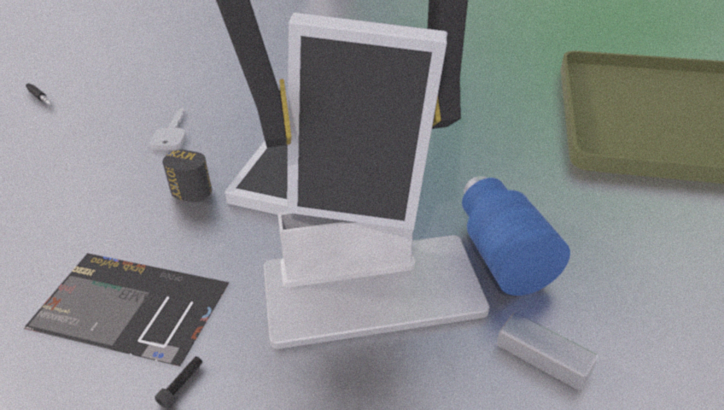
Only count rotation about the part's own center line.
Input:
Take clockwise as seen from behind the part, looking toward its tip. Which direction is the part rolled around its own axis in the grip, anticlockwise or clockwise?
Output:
Clockwise
